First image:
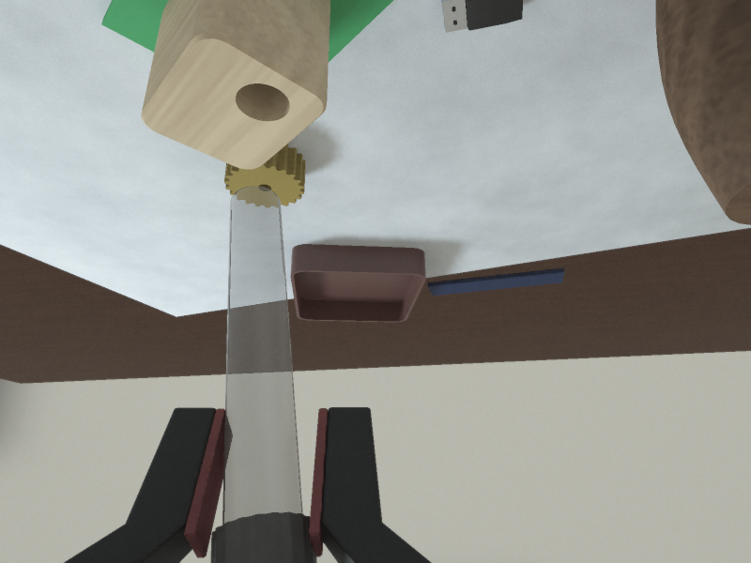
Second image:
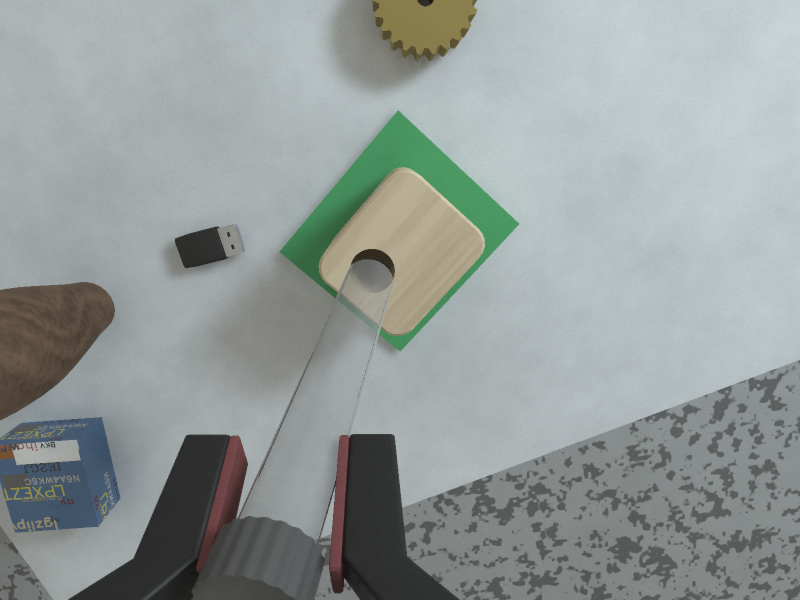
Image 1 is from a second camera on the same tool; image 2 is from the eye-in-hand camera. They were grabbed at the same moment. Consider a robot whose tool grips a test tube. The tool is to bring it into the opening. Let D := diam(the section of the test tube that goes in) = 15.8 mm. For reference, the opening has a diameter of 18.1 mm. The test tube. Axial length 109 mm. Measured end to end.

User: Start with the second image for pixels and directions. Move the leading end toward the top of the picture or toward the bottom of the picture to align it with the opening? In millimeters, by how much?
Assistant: 5.0 mm down
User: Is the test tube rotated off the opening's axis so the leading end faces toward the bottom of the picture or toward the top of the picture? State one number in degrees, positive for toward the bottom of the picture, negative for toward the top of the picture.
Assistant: -17
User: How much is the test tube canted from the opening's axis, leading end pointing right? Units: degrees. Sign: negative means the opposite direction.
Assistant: +9
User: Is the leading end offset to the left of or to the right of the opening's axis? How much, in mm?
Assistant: 0.5 mm right
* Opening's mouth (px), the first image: [262, 103]
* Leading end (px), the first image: [255, 203]
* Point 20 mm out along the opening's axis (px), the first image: [258, 152]
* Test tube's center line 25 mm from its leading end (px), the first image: [257, 259]
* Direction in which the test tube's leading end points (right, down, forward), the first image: [-0.17, -0.76, 0.63]
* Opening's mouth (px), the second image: [372, 271]
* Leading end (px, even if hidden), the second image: [370, 278]
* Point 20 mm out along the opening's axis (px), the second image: [370, 282]
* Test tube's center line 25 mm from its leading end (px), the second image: [354, 321]
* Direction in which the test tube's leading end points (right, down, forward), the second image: [0.14, -0.53, 0.84]
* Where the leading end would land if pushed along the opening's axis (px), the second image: [373, 258]
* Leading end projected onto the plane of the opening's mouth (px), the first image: [264, 113]
